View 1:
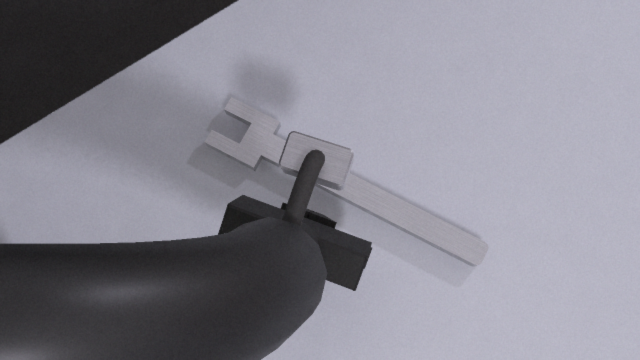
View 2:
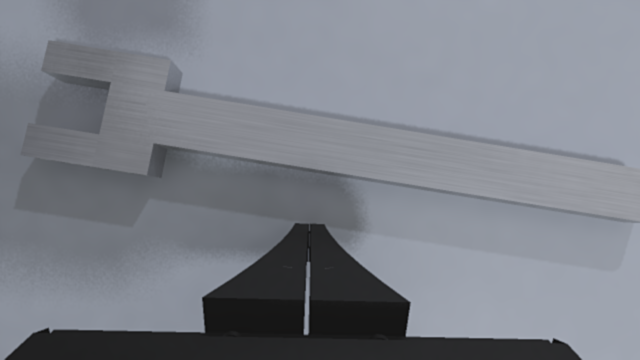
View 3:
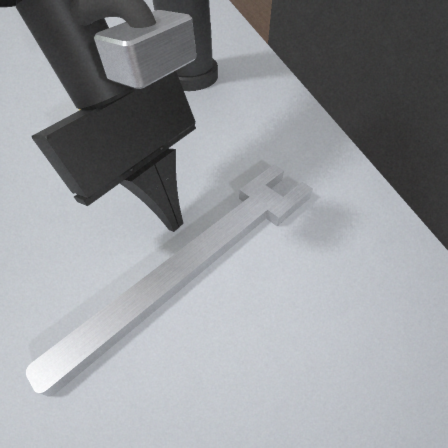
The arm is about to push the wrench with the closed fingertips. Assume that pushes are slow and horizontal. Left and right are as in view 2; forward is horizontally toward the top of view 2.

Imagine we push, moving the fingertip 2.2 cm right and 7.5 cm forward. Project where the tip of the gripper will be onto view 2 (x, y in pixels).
[353, 79]

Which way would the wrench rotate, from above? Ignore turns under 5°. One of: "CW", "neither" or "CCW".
CCW
